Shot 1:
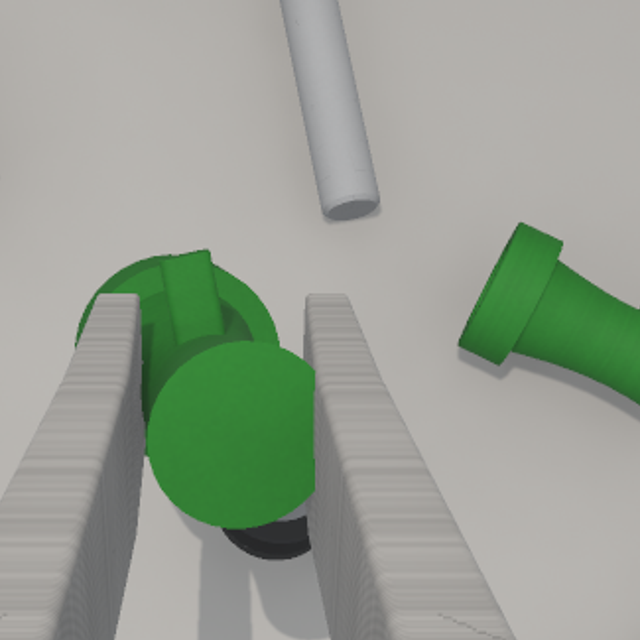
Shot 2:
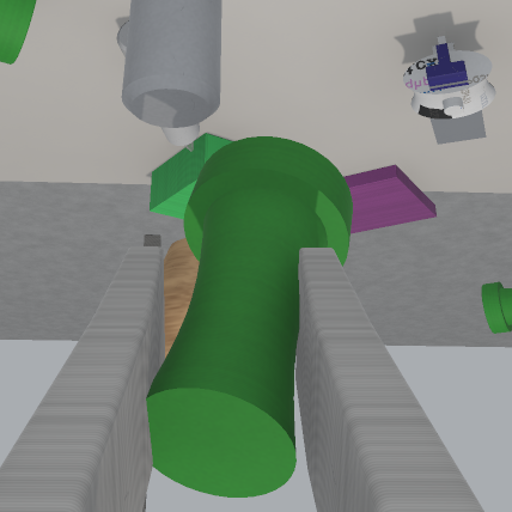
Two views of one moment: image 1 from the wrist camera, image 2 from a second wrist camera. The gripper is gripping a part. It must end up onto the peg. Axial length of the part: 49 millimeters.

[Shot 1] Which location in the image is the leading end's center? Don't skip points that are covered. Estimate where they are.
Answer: (171, 350)

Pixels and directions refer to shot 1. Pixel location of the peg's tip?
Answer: (293, 427)

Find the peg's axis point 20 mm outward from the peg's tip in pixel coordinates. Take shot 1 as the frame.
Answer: (301, 396)

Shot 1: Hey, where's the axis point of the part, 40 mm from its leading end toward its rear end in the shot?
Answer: (226, 415)

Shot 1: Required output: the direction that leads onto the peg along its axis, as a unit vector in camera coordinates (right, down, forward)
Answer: [0.00, 0.24, 0.97]

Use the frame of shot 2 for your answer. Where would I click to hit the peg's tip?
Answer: (170, 109)

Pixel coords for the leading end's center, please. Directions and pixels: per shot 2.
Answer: (273, 200)

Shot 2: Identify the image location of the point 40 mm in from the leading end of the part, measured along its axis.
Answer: (227, 384)

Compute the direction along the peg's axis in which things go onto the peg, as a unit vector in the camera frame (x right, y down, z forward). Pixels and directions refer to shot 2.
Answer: [0.00, -0.85, 0.53]

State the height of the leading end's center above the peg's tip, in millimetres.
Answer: 14 mm

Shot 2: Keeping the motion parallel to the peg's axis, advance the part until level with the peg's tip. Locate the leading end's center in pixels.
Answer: (271, 131)

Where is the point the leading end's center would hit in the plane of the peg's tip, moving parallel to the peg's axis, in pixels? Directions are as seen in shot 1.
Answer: (174, 375)

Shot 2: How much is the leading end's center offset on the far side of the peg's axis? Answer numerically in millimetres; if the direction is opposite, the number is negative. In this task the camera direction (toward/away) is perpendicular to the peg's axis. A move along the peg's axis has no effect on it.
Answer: 8

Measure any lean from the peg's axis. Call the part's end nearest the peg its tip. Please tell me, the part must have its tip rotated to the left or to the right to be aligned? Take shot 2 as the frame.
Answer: To the left.

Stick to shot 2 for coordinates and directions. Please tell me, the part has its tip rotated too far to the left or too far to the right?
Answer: Too far to the right.

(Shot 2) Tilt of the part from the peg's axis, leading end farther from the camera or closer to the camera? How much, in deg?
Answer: Farther, 28°

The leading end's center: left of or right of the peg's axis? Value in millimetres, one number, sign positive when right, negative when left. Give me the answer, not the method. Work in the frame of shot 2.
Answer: 19
